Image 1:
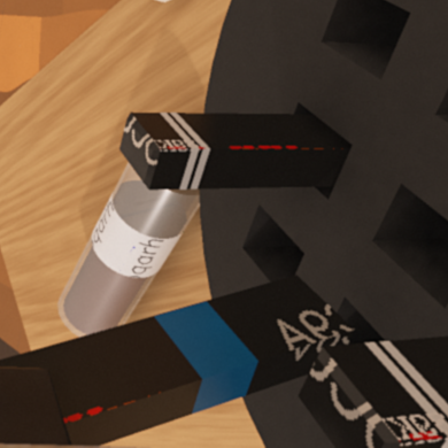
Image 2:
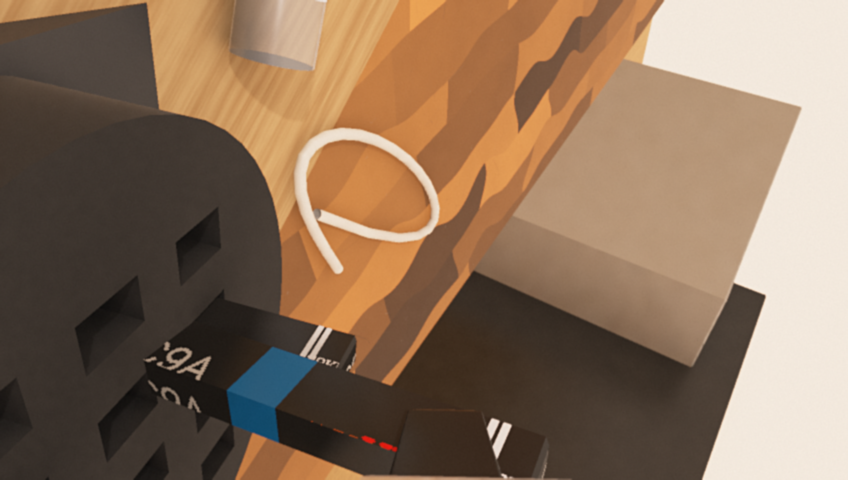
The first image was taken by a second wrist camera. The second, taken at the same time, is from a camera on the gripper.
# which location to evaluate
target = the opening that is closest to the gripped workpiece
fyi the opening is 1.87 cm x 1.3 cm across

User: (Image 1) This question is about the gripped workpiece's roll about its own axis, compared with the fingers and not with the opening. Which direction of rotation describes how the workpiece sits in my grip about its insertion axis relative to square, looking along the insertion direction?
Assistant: Clockwise
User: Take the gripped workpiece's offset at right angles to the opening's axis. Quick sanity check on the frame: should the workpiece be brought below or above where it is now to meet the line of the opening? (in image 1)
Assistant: Below
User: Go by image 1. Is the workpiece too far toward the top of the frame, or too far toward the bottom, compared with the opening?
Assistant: Too far toward the top
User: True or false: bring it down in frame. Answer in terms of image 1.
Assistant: True
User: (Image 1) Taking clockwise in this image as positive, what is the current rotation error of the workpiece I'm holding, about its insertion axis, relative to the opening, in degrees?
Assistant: +2°
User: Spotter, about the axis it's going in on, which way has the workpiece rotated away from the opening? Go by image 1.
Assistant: Clockwise
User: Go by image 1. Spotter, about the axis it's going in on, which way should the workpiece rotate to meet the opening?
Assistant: Counterclockwise
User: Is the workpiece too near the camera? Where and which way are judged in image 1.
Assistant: Yes
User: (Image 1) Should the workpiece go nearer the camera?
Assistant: No
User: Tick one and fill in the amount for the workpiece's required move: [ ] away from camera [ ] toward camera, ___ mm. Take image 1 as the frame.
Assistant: Away from camera, 3.6 mm
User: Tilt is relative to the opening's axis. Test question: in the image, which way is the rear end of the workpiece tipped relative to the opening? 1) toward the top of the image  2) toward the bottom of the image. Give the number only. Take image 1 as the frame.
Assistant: 2
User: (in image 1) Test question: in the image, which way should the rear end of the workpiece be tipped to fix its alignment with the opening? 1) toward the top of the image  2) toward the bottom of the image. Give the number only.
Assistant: 1
